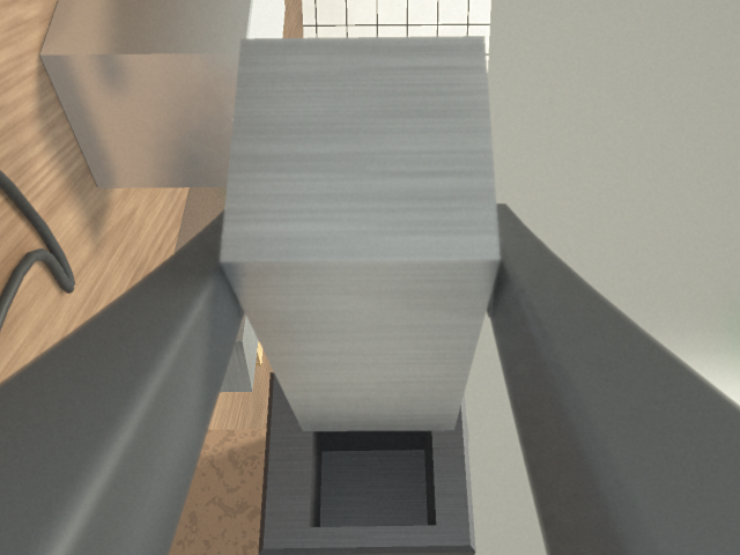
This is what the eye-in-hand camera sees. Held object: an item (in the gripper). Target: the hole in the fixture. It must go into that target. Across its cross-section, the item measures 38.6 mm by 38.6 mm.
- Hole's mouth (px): [372, 463]
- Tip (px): [378, 357]
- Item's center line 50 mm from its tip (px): [372, 287]
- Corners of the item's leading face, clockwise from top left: [308, 290], [448, 289], [454, 430], [302, 431]
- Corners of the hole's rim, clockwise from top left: [313, 406], [430, 404], [436, 525], [309, 527]
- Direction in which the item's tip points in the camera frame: [0.01, 0.44, 0.90]
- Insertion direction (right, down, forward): [-0.01, 0.55, 0.84]
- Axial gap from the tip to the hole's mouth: 81 mm
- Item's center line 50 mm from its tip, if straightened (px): [377, 261]
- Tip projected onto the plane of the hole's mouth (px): [379, 454]
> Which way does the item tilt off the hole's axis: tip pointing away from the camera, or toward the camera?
Away
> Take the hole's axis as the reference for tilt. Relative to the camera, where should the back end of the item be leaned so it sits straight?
Away from the camera
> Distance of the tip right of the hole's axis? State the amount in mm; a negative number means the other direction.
2
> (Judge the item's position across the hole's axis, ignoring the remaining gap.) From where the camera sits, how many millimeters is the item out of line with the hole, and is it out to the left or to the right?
2 mm, to the right
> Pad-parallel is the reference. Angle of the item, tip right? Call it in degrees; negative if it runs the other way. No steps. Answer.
1
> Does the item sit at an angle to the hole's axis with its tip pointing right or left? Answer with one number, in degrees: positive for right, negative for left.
1
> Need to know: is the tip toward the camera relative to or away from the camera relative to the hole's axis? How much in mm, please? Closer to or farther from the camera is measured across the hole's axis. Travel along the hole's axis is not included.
Away, 3 mm
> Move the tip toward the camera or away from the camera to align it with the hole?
Toward
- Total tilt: 7°
